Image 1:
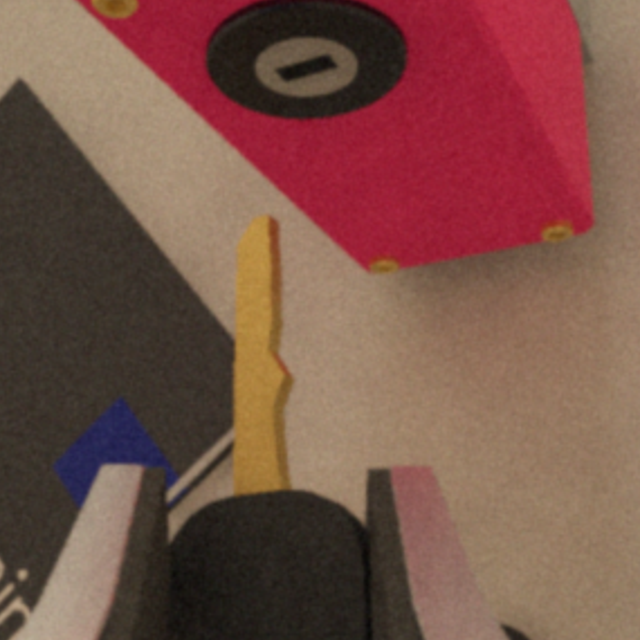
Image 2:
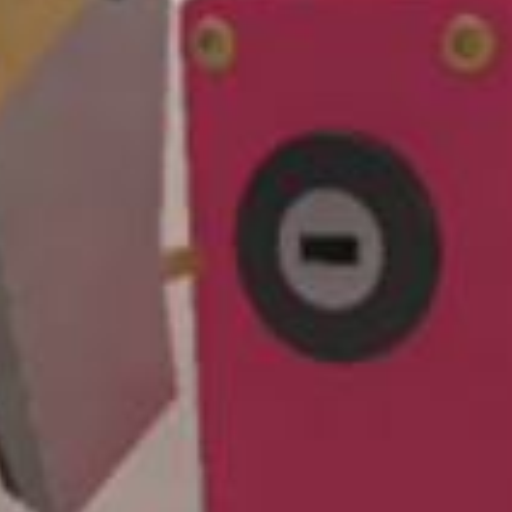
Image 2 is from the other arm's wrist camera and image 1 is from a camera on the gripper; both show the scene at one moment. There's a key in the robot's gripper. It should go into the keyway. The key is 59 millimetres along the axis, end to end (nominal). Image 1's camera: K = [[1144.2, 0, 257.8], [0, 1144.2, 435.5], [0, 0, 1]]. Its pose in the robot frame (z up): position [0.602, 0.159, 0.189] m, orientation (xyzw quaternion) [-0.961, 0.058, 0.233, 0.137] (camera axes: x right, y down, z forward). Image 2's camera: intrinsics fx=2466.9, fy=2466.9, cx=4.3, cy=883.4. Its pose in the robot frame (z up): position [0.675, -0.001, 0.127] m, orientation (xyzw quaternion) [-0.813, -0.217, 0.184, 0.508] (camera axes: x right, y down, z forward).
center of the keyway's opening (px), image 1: (306, 68)
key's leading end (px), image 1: (266, 219)
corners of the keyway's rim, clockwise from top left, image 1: (273, 69), (328, 53), (339, 66), (285, 82)
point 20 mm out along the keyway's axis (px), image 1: (306, 215)
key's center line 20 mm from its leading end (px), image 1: (265, 380)
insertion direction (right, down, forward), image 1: [0.01, -0.96, 0.26]
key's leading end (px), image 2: (193, 257)
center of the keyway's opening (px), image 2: (329, 249)
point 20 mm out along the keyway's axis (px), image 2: (232, 287)
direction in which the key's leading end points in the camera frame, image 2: [0.59, -0.38, 0.71]
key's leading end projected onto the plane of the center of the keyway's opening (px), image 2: (298, 218)
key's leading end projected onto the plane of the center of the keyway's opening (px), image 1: (267, 63)
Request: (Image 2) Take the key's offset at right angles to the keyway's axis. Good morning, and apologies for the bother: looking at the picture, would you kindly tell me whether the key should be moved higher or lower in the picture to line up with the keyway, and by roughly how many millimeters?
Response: Lower, by 4.2 mm
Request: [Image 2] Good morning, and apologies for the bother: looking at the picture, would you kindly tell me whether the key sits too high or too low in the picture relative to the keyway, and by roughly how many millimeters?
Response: Too high, by 4.2 mm
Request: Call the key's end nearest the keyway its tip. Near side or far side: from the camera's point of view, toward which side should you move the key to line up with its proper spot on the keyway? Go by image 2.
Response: Near side
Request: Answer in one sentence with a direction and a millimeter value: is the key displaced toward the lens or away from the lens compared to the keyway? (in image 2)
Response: It is displaced 2.5 mm away from the lens.
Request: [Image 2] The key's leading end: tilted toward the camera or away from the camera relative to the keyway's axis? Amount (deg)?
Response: 0°
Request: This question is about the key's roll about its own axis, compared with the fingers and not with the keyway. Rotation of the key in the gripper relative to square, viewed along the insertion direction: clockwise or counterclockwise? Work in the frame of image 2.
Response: Counterclockwise
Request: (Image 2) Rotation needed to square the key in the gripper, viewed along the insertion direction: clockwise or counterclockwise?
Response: Clockwise
